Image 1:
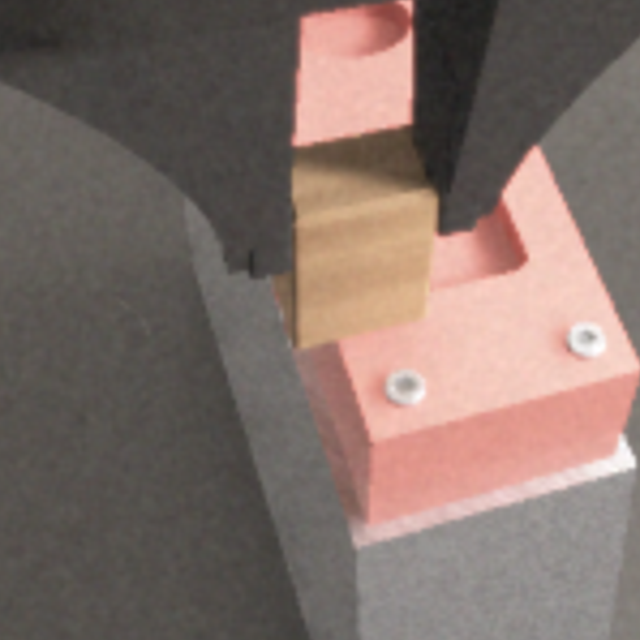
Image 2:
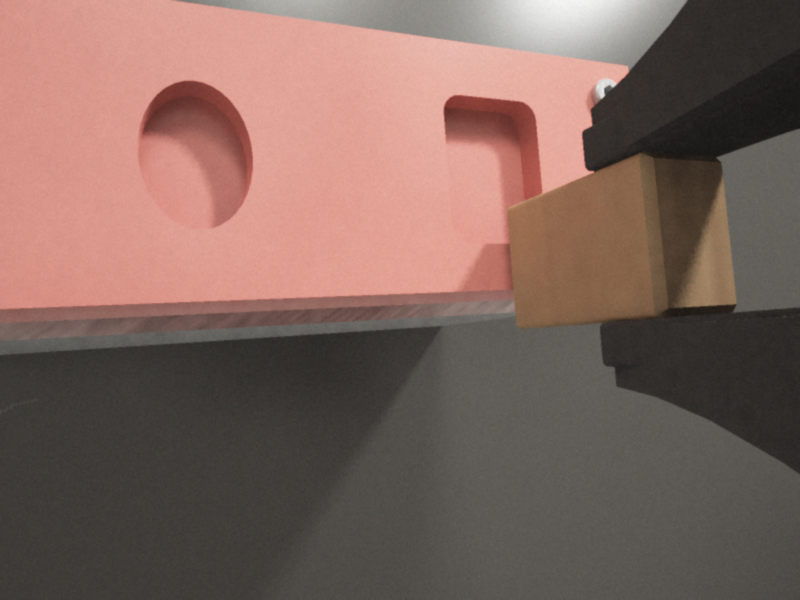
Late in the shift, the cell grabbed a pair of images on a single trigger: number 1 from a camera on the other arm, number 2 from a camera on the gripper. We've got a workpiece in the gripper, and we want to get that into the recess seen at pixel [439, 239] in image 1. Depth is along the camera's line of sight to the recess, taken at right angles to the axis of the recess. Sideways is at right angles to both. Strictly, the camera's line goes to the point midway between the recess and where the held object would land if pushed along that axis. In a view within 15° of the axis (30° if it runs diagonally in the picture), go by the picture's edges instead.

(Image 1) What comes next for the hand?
Shift the workpiece 10.8 mm to the right and 10.5 mm away from the viewer. Then push it straight in.
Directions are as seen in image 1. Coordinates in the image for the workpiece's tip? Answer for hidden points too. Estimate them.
(349, 301)
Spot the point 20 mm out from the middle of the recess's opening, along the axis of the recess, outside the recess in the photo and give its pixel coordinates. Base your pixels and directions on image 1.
(449, 139)
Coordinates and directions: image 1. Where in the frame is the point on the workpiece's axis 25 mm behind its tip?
(353, 174)
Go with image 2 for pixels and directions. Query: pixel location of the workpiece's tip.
(541, 267)
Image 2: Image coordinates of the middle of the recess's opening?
(495, 170)
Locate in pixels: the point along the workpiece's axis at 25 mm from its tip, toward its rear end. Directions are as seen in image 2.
(688, 234)
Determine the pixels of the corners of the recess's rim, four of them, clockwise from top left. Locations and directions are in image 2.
(442, 93), (534, 102), (546, 243), (453, 243)
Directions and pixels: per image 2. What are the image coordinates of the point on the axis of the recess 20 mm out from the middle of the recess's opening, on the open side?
(594, 117)
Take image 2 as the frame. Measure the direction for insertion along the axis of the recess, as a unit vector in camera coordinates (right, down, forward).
[-0.39, 0.09, 0.92]
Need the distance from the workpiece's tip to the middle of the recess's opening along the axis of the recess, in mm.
0.1 mm
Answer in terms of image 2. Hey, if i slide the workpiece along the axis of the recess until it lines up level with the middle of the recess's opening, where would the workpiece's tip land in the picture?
(541, 267)
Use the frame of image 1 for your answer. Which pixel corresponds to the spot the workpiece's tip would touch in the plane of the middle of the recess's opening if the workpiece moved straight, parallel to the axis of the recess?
(349, 302)
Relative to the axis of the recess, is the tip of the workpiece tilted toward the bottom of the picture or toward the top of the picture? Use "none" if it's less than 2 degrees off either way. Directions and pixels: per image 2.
none
